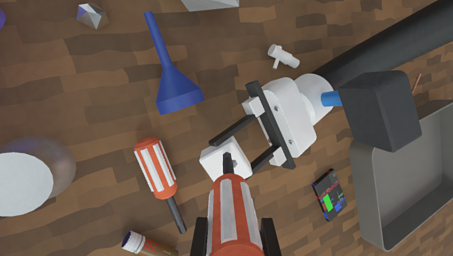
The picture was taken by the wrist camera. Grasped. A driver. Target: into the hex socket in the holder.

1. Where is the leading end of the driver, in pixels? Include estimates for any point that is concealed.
[227, 155]
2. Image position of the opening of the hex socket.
[232, 163]
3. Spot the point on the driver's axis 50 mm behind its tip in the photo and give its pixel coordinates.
[230, 196]
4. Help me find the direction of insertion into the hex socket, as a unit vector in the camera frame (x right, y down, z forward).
[-0.01, -0.33, 0.94]
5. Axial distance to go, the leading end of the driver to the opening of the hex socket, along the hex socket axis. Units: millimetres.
3 mm
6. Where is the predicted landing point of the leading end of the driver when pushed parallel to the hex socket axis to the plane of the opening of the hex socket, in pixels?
[227, 153]
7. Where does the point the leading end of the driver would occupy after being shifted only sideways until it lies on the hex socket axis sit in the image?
[232, 166]
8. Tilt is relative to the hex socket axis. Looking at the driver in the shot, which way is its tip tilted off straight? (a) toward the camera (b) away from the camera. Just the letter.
b
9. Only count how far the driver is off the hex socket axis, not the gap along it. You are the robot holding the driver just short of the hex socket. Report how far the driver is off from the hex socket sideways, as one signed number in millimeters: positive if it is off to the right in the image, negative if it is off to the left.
-4 mm
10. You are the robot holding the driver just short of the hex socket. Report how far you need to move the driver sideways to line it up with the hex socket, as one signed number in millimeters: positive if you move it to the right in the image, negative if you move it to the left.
+4 mm
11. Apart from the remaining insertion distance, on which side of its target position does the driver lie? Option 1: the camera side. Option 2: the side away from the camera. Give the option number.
1
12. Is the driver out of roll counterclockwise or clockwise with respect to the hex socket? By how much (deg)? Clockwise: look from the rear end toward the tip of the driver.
Can't tell exactly from this view: somewhere between 33.0° clockwise and 5.0° clockwise. I'd look again from closer, or from another side.
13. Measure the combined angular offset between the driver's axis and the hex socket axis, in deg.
2.3°
